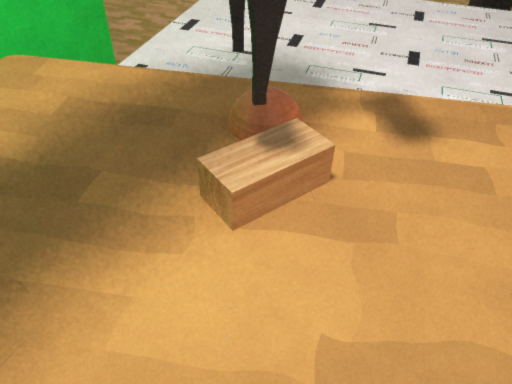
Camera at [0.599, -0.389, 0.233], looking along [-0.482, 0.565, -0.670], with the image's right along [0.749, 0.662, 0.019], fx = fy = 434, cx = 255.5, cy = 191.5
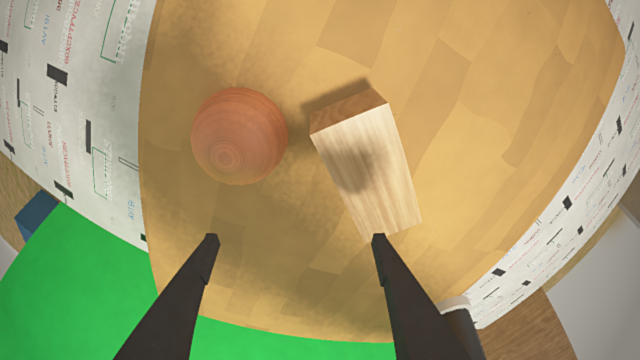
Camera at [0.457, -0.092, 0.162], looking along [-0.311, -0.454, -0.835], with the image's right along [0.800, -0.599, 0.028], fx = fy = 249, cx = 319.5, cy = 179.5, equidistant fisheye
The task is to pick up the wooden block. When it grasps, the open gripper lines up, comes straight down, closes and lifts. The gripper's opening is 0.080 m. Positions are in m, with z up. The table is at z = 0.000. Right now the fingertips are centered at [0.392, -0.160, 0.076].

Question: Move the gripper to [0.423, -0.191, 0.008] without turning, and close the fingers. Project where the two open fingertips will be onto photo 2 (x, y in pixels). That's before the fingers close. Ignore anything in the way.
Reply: [303, 178] and [407, 177]

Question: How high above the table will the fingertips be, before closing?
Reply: 0.008 m

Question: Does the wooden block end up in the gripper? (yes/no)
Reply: yes
